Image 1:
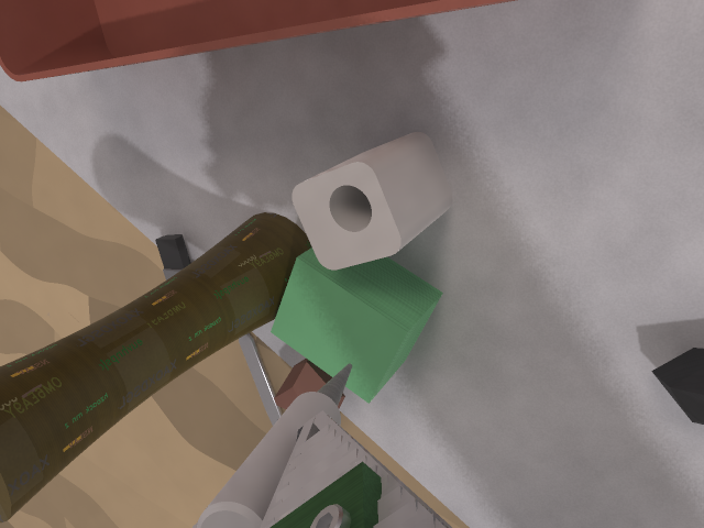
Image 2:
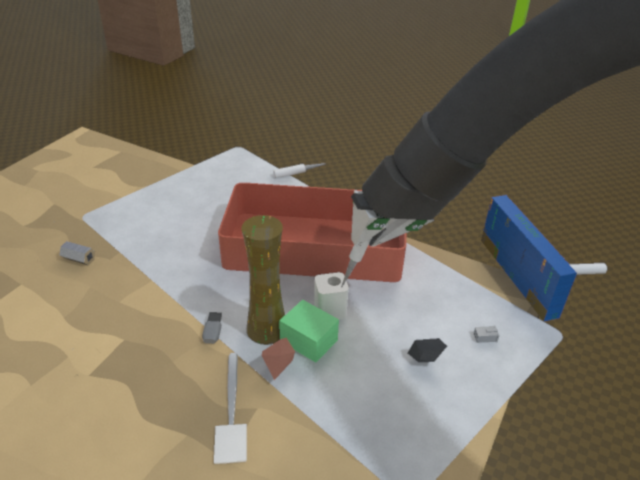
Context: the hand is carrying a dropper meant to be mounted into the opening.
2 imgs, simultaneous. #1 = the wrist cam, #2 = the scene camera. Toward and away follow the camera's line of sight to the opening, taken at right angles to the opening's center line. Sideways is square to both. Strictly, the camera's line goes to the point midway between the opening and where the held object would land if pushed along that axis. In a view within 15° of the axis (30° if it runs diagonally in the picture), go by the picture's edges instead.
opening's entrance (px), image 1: [350, 208]
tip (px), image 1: [349, 366]
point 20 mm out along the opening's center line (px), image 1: [316, 229]
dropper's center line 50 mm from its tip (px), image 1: [299, 439]
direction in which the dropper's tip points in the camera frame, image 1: [0.22, -0.16, 0.96]
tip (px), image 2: [341, 287]
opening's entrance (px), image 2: [334, 281]
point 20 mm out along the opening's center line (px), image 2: [334, 268]
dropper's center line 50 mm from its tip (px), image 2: [359, 248]
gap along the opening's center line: 29 mm
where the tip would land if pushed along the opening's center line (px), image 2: [340, 306]
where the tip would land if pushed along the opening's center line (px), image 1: [392, 322]

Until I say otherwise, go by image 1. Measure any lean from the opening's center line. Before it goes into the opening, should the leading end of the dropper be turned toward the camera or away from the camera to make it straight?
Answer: toward

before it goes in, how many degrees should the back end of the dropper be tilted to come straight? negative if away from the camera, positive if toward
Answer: -23°

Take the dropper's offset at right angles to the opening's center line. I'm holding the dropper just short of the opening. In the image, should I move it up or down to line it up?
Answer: up

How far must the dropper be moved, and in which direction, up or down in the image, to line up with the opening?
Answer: 38 mm up

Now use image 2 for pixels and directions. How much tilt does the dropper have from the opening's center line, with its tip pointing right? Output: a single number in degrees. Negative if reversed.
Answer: -19

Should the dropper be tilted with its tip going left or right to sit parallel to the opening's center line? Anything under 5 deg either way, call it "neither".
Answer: right
